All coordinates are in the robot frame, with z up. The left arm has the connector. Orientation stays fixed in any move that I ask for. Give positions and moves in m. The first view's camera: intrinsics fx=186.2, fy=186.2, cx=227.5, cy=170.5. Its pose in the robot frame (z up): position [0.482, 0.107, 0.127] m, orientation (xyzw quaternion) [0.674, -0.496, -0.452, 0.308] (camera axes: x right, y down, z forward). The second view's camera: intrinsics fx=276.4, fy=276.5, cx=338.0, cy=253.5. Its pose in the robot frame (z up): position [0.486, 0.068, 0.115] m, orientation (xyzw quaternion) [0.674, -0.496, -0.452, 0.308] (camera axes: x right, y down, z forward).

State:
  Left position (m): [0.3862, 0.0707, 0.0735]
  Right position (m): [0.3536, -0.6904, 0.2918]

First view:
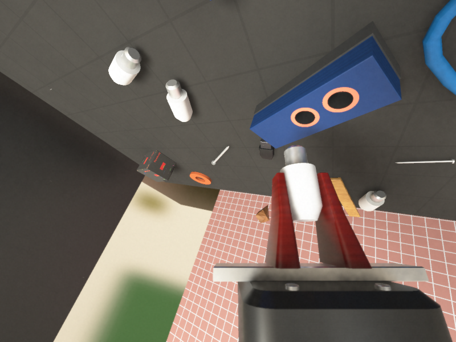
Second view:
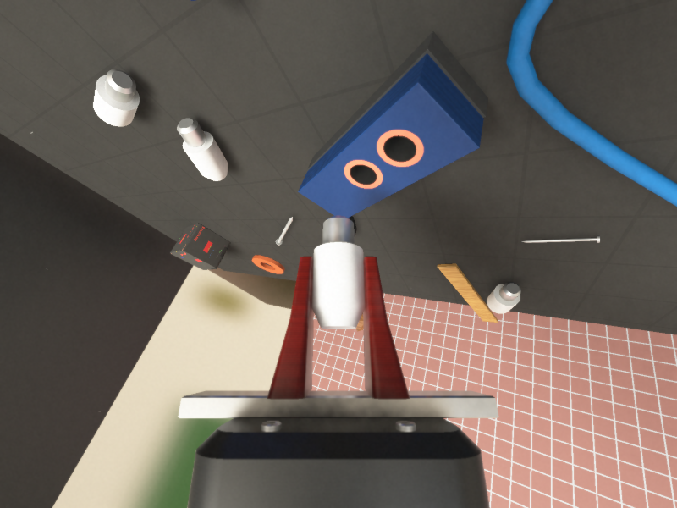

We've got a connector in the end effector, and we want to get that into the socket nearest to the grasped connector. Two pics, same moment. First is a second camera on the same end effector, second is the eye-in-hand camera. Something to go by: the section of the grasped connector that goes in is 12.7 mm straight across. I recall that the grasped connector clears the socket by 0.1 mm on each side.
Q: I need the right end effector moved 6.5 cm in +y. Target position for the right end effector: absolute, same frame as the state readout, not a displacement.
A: [0.3536, -0.6254, 0.2918]
